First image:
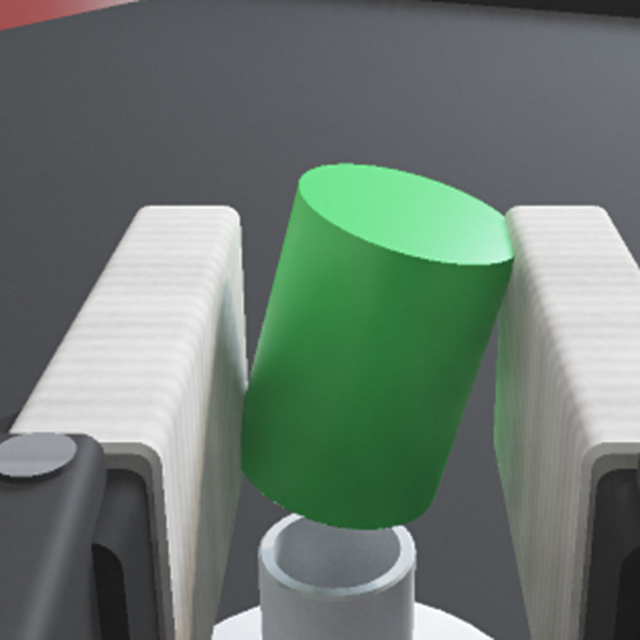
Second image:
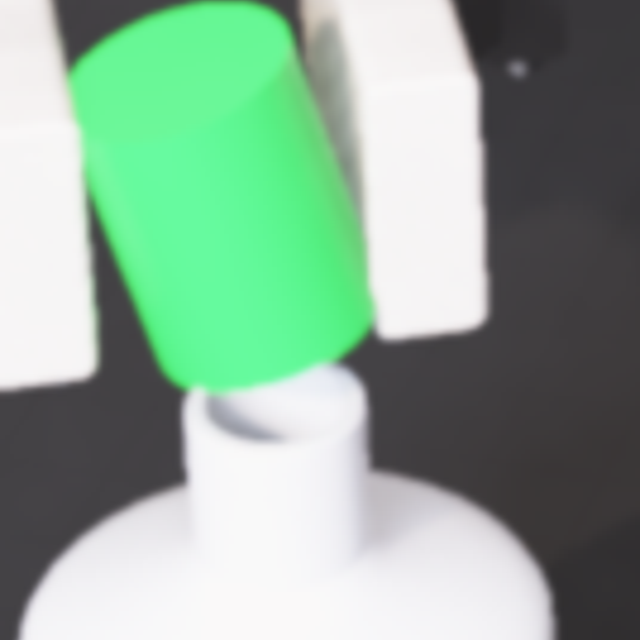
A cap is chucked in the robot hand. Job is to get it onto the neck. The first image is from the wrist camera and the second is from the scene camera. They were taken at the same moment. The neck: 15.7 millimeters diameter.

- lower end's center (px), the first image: [335, 464]
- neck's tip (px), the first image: [336, 547]
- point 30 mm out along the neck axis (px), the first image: [332, 268]
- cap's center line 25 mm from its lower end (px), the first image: [403, 234]
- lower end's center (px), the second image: [272, 322]
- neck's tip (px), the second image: [275, 402]
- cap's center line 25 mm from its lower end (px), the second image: [183, 94]
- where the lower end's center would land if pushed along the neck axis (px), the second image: [277, 407]
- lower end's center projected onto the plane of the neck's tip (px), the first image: [336, 542]

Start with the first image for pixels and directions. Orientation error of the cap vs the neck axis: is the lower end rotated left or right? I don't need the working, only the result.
left

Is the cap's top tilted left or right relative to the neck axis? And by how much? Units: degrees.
right, 15°

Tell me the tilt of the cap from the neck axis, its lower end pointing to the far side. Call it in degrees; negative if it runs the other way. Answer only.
2

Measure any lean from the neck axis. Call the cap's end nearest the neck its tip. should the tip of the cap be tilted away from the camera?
no
